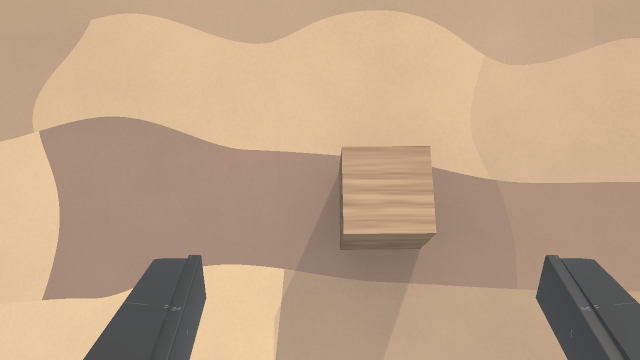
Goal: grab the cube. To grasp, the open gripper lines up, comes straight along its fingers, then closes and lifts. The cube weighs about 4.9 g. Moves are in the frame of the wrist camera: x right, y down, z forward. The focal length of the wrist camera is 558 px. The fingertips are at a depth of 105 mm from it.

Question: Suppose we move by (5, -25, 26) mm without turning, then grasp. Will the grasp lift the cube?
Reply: Yes

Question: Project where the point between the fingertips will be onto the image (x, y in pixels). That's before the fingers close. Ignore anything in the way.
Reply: (384, 148)

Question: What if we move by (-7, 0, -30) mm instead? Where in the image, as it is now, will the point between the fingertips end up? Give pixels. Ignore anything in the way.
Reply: (337, 314)

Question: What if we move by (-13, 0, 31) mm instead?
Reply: (306, 253)

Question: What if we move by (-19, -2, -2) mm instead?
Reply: (268, 269)
